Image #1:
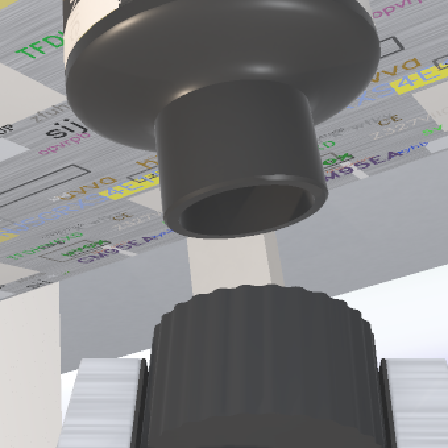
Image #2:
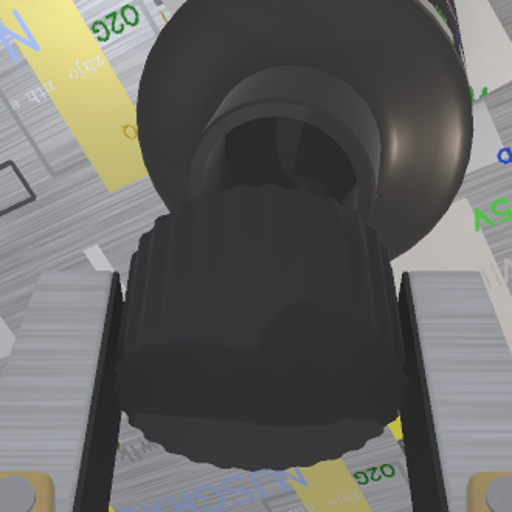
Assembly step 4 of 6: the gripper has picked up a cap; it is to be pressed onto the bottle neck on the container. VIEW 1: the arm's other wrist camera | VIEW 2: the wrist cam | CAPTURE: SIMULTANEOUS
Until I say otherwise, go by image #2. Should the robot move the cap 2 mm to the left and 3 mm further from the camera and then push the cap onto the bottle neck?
Not yet. That move goes the wrong way. Swing the cap's tail end 13° to the left and 14° nearer to the camera, pivoting on its leading end. Move the cap 2 mm to the left and 3 mm nearer to the camera. Then guide it straight on.
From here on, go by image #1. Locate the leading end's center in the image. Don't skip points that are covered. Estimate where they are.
(263, 343)
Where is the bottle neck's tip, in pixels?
(247, 211)
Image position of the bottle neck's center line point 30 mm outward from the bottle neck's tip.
(276, 398)
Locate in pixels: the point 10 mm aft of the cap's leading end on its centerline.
(263, 409)
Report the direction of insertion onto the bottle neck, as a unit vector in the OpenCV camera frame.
[-0.16, -0.84, 0.51]
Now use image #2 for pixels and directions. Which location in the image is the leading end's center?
(260, 283)
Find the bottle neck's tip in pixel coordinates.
(279, 191)
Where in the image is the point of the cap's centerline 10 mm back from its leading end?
(260, 343)
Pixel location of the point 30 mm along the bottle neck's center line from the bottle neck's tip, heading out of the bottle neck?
(243, 290)
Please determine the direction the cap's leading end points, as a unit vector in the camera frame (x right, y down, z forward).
[0.00, -0.70, 0.71]
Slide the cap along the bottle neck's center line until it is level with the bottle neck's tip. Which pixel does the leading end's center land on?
(284, 211)
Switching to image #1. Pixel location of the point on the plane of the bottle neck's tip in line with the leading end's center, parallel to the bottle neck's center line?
(242, 206)
